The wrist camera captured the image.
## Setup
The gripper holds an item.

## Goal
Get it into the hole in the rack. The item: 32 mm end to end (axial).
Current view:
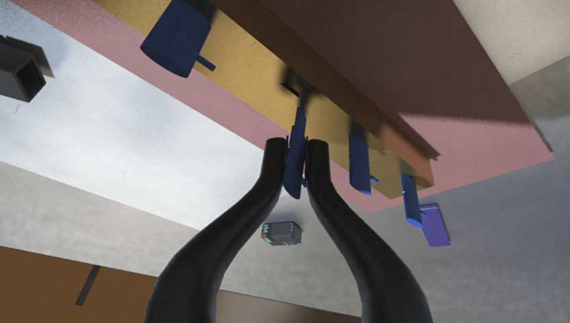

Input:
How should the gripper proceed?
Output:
Turn the item 26 degrees counterclockwise, as seen from its back end. Move the item 5.1 mm left and 10.5 mm towards the camera. Then slide it straight in.

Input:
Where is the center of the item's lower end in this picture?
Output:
(302, 113)

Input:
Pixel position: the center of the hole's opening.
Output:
(291, 89)

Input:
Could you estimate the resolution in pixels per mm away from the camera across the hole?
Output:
2.3

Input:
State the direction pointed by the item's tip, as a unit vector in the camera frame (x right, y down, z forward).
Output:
[0.14, -0.82, 0.56]

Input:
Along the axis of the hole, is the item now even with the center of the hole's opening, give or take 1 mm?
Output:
yes

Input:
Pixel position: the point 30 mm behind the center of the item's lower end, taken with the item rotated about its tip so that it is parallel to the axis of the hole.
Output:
(294, 185)

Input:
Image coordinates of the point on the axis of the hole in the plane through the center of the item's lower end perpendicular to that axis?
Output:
(290, 89)

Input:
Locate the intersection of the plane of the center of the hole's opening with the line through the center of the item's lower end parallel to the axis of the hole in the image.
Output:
(302, 113)
